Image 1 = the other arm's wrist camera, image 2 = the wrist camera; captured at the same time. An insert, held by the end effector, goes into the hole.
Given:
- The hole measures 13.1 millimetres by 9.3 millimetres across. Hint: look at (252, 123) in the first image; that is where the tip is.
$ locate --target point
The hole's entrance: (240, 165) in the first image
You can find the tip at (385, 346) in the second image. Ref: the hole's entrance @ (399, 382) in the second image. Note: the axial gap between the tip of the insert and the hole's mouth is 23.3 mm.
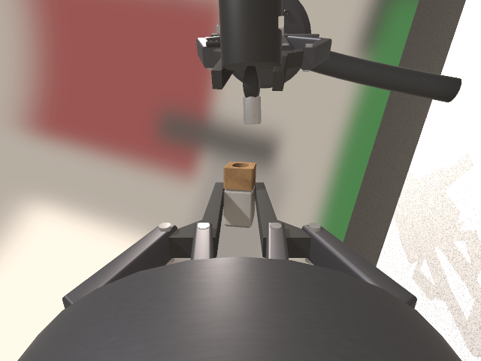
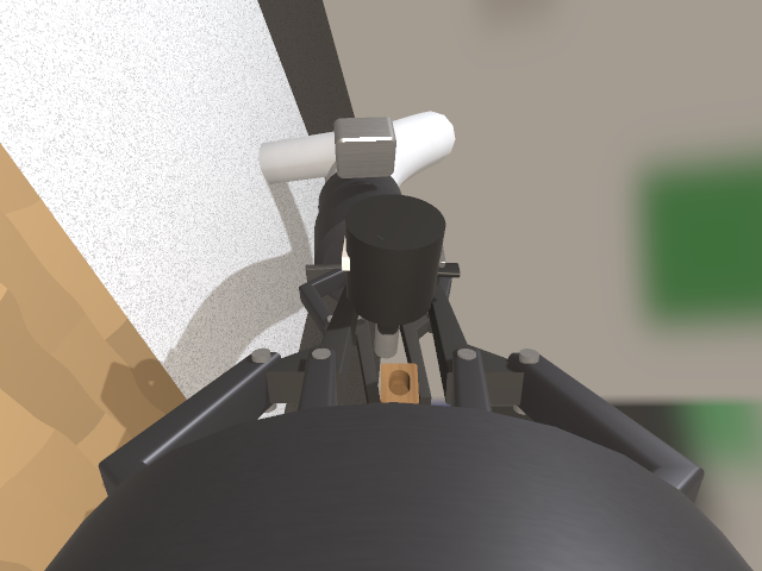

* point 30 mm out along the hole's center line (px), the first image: (241, 110)
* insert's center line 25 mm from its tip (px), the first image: (251, 74)
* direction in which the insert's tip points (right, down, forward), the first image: [0.03, 0.96, 0.27]
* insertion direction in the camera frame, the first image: [-0.02, 0.97, 0.24]
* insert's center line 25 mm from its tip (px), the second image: (389, 300)
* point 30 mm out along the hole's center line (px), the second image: (401, 337)
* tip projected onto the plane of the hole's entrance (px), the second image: (385, 380)
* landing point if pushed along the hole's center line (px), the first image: (251, 165)
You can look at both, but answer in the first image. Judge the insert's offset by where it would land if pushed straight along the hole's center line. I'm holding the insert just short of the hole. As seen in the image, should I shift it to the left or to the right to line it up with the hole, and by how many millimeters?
To the left, 6 mm
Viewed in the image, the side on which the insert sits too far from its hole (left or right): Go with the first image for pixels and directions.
Right
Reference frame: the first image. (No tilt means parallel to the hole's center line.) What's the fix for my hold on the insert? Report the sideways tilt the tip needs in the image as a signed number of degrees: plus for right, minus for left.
-3°
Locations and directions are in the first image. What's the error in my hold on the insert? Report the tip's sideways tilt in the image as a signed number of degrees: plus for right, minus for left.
3°
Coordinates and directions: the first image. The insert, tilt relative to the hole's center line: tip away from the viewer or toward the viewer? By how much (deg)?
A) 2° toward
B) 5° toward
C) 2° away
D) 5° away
C
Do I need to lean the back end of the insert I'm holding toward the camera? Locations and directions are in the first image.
No.
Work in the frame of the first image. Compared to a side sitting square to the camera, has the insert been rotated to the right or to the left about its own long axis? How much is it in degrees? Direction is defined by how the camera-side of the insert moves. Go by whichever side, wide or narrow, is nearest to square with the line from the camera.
left, 6°
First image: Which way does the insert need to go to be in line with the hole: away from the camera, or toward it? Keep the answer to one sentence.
It needs to go away from the camera.
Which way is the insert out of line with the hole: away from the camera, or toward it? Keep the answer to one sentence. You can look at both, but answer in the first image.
It is out of line toward the camera.
